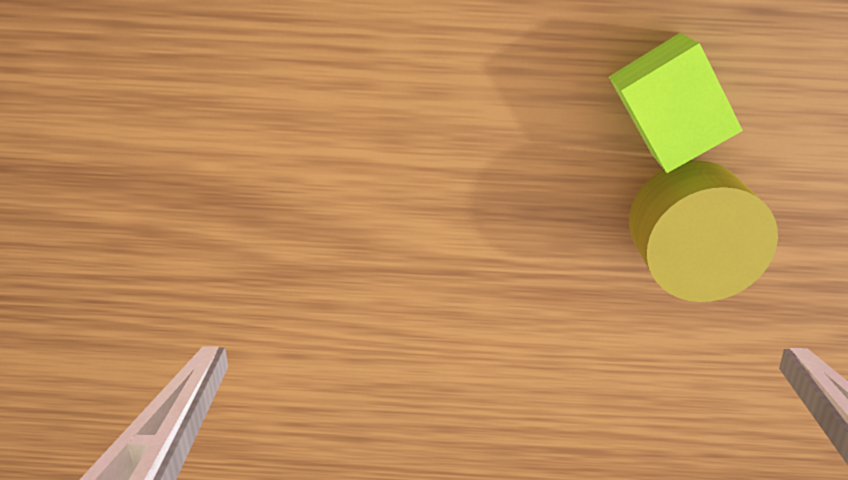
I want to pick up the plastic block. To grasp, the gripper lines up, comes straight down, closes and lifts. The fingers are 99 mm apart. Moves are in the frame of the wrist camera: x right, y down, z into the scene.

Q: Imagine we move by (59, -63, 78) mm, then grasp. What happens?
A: It's held firmly, and lifts cleanly.

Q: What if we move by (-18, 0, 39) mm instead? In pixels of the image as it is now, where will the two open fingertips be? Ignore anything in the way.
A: (198, 328) and (617, 329)

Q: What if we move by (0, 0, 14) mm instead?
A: (246, 345) and (744, 346)
